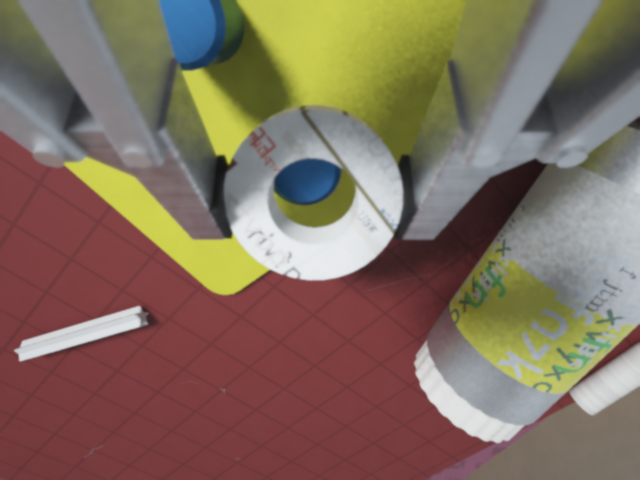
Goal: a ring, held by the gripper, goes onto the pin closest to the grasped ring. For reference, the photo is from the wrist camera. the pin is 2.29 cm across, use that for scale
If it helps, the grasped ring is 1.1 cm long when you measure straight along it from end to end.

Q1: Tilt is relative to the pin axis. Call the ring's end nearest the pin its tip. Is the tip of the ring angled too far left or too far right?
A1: Too far right
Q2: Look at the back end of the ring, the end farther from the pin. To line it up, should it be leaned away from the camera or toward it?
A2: Away
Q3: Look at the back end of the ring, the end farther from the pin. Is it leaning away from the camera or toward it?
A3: Toward it
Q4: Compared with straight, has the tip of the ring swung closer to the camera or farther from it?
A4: farther
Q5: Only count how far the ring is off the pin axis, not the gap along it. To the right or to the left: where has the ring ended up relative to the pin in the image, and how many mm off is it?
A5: To the right, 3.4 mm
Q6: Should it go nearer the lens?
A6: Yes
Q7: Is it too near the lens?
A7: No
